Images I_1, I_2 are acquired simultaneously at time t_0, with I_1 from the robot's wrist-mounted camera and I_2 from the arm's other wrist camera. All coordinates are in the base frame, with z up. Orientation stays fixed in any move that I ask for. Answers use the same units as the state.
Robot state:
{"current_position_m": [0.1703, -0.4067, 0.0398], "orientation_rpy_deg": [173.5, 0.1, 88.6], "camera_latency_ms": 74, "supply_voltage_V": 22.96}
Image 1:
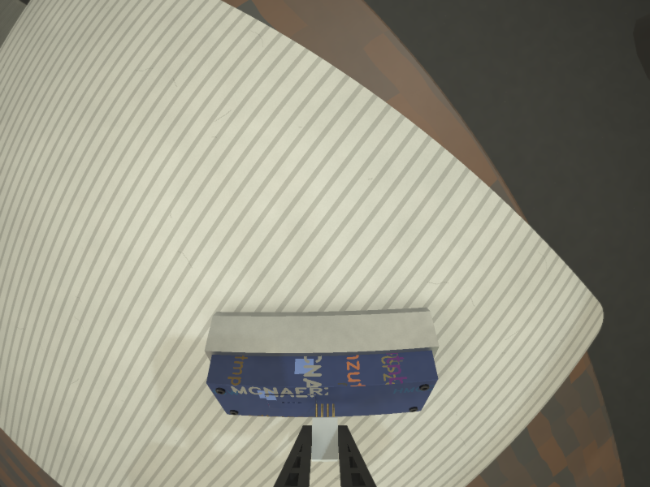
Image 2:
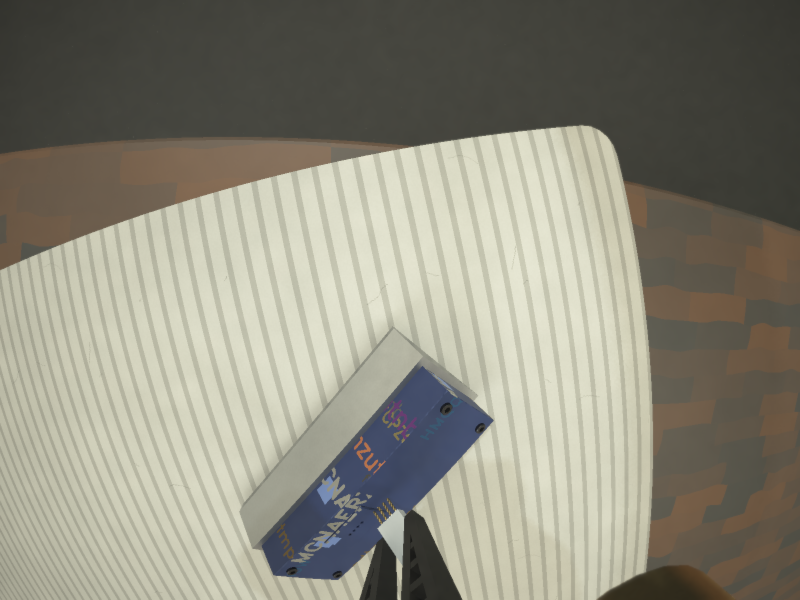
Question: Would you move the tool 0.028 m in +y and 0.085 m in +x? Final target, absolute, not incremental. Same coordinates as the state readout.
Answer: [0.2553, -0.3787, 0.0398]
